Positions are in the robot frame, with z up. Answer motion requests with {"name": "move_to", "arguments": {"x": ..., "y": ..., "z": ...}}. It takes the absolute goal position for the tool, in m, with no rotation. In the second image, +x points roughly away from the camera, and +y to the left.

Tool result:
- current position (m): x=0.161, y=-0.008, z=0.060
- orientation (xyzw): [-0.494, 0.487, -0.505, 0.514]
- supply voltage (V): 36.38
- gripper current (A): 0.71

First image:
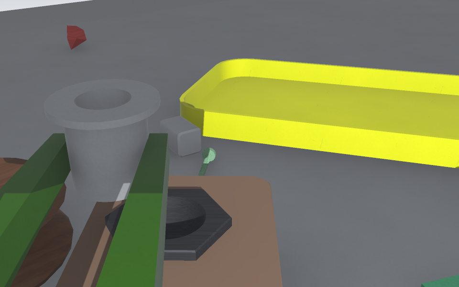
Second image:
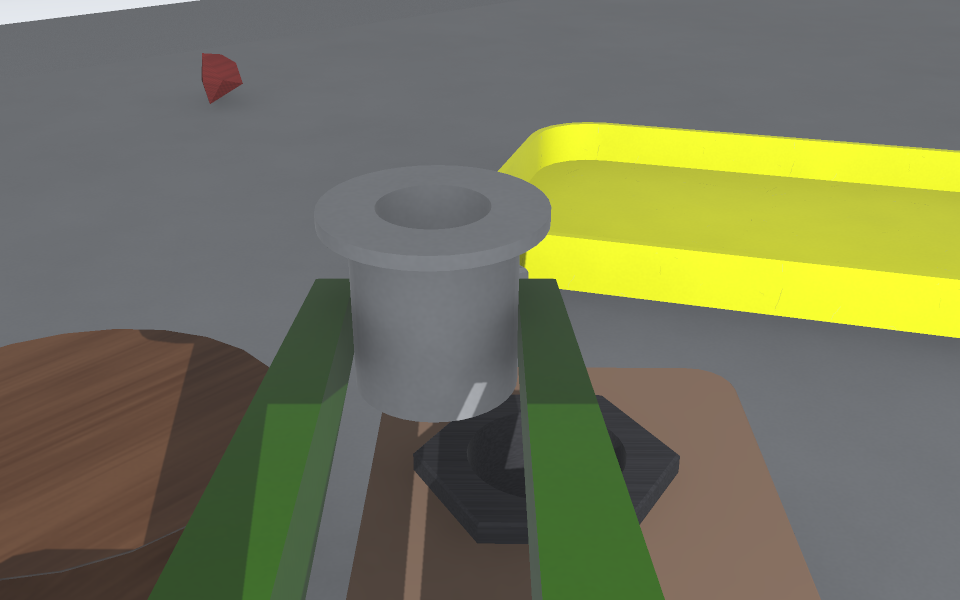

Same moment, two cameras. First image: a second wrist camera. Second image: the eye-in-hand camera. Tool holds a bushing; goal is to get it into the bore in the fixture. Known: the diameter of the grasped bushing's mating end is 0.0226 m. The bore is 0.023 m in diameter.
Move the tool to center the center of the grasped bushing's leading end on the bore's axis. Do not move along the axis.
{"name": "move_to", "arguments": {"x": 0.160, "y": -0.024, "z": 0.060}}
